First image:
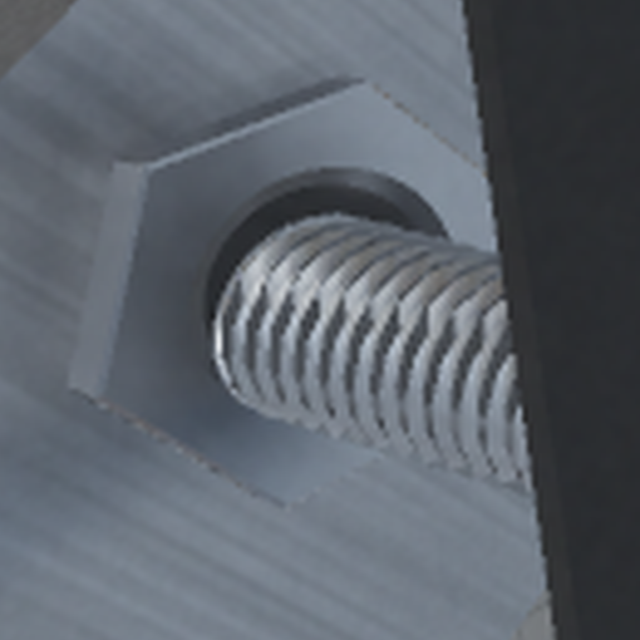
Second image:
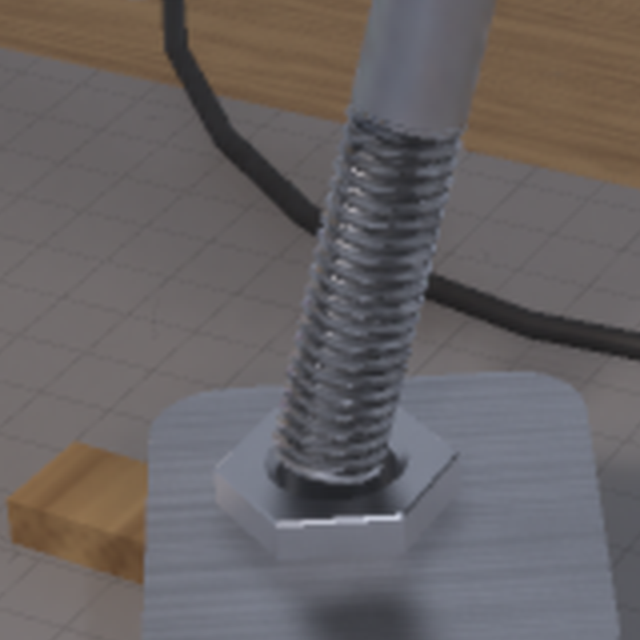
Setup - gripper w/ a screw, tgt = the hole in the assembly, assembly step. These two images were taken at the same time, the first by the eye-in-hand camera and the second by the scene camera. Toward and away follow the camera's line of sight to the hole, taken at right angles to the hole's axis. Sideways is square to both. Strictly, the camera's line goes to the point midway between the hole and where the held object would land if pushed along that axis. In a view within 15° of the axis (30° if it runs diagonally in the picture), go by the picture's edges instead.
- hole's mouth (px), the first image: (329, 292)
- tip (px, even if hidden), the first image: (305, 313)
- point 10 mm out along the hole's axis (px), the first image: (388, 309)
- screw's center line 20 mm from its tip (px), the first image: (496, 367)
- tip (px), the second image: (326, 457)
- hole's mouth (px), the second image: (336, 459)
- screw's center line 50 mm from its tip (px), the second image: (405, 123)
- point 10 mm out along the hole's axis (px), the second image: (332, 398)
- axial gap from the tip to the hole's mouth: 2.2 mm
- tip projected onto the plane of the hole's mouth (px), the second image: (327, 470)
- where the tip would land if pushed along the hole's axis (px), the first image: (293, 309)
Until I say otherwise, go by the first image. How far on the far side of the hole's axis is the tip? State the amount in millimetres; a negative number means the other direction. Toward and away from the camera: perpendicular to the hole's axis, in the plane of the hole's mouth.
-2.0
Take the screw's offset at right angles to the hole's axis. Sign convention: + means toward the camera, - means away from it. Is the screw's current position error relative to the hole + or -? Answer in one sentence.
The error is +.
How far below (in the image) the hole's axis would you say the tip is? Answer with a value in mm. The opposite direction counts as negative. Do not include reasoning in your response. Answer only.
2.0
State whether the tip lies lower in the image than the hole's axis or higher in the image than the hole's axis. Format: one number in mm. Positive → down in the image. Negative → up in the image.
2.0
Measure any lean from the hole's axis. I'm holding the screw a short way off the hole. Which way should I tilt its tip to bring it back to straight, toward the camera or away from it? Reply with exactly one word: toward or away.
away
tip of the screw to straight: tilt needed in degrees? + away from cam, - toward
+16°
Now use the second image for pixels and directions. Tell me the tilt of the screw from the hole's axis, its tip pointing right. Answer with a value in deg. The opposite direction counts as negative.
-16
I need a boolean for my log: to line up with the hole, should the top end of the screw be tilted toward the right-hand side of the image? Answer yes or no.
no
